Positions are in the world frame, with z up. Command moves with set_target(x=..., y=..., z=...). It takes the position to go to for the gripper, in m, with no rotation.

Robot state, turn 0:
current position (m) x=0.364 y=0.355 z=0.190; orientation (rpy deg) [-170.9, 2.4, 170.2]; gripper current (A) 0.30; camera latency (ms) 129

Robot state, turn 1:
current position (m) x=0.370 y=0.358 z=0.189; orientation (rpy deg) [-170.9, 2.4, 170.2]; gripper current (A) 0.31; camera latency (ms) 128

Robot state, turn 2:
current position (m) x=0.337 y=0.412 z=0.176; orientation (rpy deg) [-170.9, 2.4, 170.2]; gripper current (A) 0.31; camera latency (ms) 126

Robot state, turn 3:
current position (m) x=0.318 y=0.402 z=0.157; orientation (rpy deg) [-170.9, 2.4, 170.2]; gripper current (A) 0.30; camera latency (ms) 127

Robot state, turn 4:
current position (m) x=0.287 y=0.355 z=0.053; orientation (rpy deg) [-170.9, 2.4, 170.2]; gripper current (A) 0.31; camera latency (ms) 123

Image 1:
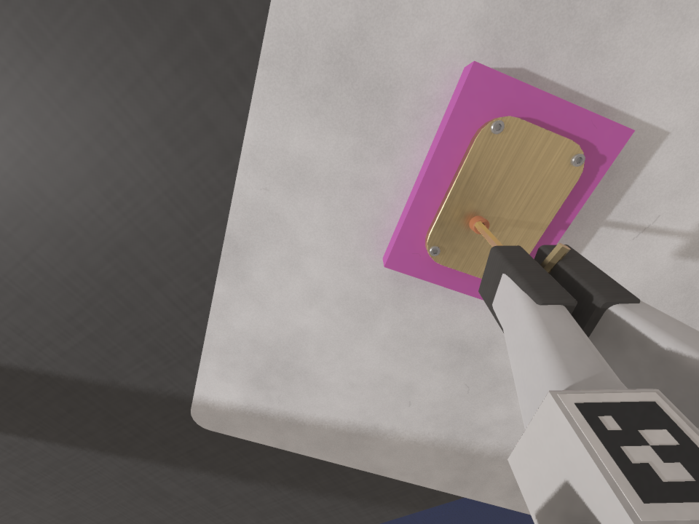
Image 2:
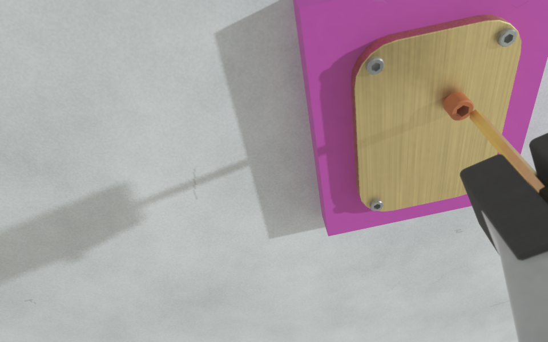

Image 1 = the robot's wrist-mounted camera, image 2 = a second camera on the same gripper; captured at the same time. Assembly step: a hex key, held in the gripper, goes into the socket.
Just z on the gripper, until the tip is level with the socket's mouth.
set_target(x=0.287, y=0.355, z=0.051)

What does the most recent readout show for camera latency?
123 ms

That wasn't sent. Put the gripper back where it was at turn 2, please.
set_target(x=0.337, y=0.412, z=0.176)
